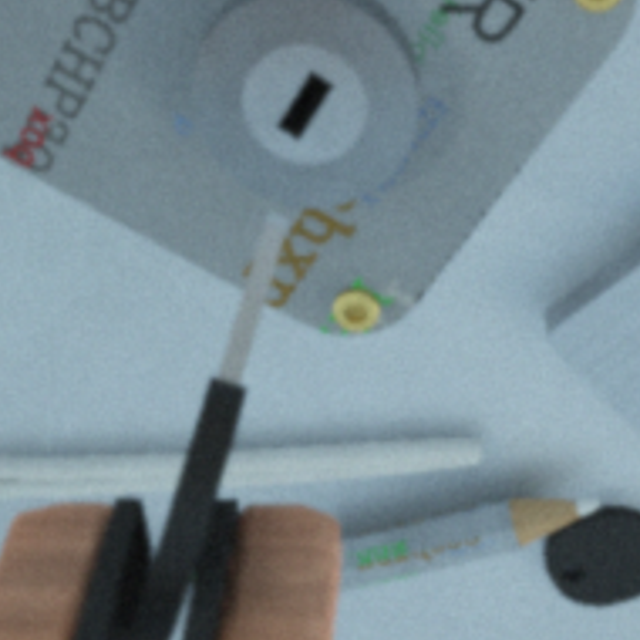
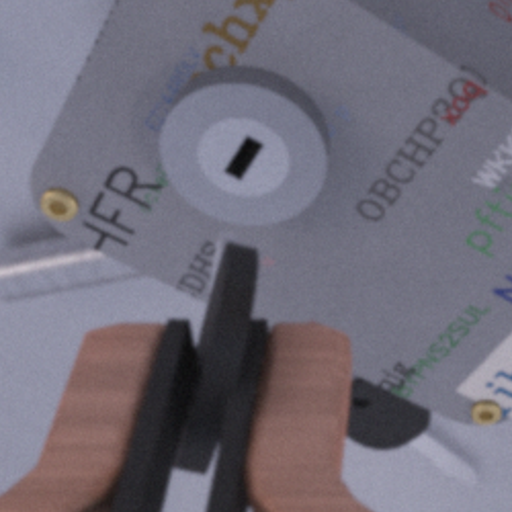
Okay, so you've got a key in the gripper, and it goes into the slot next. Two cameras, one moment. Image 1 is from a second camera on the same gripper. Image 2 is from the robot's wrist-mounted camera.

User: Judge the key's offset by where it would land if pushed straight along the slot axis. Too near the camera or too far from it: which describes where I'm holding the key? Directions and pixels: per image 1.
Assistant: Too far from it.

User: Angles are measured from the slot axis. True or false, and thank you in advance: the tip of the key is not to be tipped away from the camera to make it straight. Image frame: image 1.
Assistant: False

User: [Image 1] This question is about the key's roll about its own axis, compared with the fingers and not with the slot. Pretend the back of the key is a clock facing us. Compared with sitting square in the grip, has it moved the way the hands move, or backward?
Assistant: It has moved the way the hands move, 19°.

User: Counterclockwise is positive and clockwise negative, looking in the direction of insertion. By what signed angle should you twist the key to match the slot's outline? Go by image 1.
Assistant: -14°

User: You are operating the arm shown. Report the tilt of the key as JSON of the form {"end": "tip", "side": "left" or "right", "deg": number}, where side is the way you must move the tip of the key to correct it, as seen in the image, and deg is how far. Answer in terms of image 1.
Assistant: {"end": "tip", "side": "left", "deg": 4}

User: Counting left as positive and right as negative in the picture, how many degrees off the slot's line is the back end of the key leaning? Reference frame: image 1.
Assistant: 4°
